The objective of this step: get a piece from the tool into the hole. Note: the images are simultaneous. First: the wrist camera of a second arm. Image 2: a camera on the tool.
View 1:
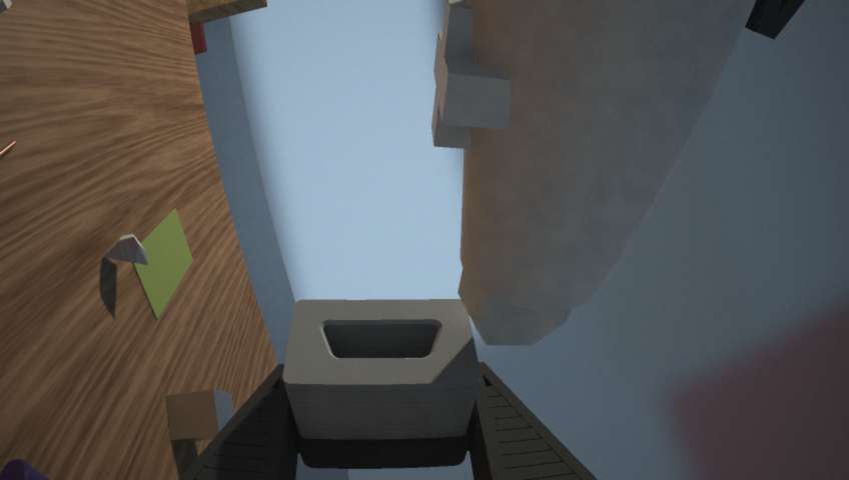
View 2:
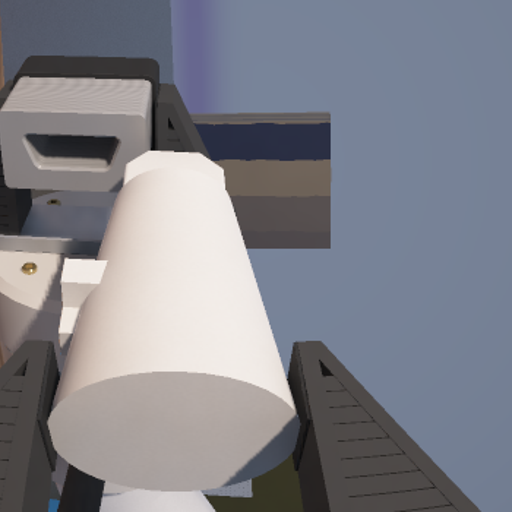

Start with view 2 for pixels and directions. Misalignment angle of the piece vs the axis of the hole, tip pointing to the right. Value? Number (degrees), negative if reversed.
-2.5
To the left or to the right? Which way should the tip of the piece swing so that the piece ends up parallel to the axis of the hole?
right
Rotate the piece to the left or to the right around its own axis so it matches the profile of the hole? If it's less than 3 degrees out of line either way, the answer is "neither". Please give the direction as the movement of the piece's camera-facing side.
neither
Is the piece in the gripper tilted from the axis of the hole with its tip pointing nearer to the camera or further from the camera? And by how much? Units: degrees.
nearer, 2.5 degrees
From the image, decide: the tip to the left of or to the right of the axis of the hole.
right
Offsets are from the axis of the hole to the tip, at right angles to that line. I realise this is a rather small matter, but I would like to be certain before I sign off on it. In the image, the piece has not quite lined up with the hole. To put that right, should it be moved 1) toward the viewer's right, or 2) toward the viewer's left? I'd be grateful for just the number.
2
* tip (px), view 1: (508, 336)
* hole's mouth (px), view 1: (381, 338)
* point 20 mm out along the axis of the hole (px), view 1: (380, 268)
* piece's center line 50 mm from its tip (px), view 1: (575, 128)
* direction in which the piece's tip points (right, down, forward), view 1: [-0.09, 0.77, 0.63]
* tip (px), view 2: (173, 159)
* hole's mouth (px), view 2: (71, 152)
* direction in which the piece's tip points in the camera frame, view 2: [-0.08, -0.54, 0.84]
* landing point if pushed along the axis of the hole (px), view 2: (174, 158)
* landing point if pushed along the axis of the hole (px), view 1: (508, 337)
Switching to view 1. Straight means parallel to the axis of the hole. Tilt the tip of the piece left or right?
Right
